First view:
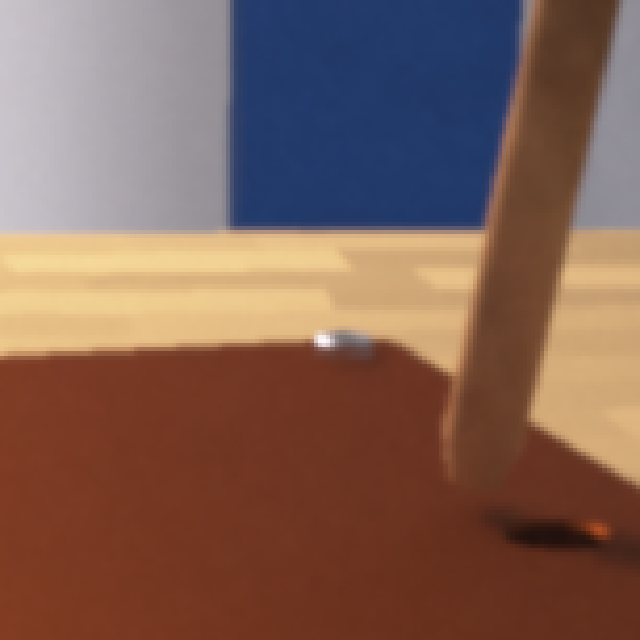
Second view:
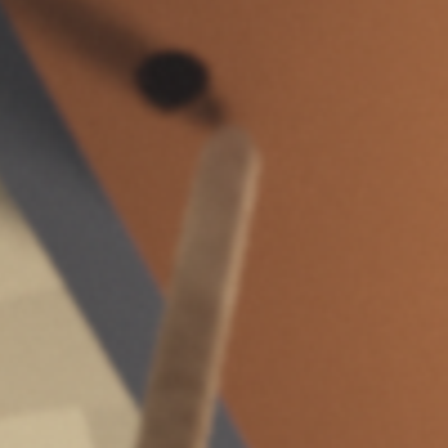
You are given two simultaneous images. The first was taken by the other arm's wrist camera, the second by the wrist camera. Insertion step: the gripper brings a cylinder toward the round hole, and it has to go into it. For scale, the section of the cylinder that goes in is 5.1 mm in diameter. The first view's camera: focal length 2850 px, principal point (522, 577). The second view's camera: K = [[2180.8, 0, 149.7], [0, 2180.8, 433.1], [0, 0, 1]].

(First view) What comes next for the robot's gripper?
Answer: Tilt the cylinder's rear end 9.9° left, pivoting on its tip. Shift the cylinder 5 mm right and 5 mm to the near side. Then push it straight in.
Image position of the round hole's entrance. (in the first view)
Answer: (556, 533)
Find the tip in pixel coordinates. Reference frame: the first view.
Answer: (473, 483)
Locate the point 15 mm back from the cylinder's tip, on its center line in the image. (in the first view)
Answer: (524, 249)
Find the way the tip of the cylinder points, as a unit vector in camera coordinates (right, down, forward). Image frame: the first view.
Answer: [-0.21, 0.93, 0.29]
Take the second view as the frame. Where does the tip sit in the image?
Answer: (232, 140)
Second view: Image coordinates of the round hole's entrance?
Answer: (172, 82)
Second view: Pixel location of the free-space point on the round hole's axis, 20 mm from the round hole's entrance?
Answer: (181, 224)
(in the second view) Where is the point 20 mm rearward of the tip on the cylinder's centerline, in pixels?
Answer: (203, 283)
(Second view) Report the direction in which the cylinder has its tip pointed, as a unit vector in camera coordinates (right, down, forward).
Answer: [0.15, -0.66, 0.73]
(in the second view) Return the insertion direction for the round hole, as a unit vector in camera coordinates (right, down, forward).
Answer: [-0.03, -0.67, 0.74]
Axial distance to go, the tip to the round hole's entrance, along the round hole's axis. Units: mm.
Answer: 2 mm
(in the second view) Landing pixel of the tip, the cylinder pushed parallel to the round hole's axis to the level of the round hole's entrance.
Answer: (231, 129)
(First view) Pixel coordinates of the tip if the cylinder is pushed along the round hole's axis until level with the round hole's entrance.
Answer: (473, 509)
